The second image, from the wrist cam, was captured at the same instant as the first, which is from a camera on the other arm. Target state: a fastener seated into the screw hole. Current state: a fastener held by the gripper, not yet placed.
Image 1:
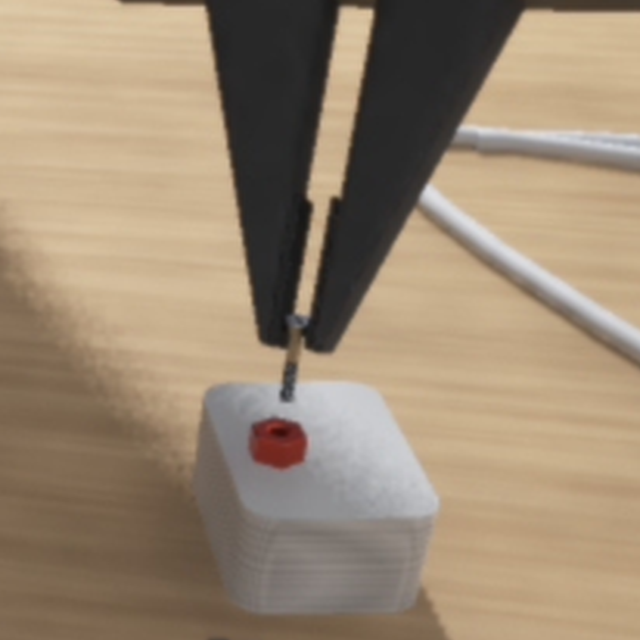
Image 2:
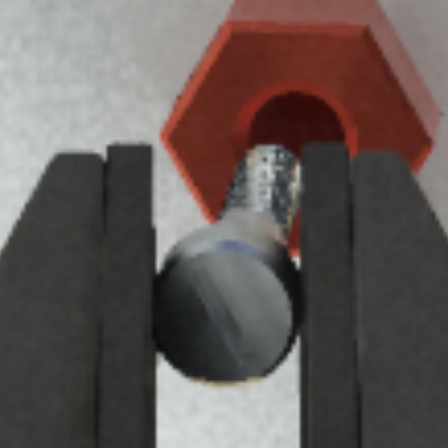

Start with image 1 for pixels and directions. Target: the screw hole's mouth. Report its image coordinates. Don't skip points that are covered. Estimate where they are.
(279,429)
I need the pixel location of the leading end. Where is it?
(285,399)
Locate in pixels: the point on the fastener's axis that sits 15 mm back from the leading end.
(296,336)
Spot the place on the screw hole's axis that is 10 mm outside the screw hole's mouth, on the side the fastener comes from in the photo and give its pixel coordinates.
(286,389)
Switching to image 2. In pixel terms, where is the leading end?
(270,177)
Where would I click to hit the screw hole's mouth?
(295,143)
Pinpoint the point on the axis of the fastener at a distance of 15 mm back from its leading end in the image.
(233,285)
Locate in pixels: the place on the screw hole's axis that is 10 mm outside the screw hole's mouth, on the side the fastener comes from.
(274,205)
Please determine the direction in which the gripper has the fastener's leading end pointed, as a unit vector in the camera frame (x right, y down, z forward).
[0.11, -0.19, 0.98]
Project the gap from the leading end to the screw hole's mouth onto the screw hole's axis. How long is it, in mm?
7.8 mm
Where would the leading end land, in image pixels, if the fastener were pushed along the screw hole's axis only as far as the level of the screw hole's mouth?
(286,130)
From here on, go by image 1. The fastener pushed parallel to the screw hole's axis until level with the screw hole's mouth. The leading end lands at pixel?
(280,431)
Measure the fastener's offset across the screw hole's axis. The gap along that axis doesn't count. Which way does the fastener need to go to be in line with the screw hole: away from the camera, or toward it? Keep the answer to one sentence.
It needs to go away from the camera.
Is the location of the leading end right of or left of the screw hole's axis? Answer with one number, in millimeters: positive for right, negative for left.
0.3
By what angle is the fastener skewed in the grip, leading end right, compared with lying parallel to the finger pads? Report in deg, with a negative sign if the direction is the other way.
-6
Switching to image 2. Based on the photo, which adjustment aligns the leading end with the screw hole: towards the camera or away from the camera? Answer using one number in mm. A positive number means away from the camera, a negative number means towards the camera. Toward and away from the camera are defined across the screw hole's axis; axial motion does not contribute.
0.4
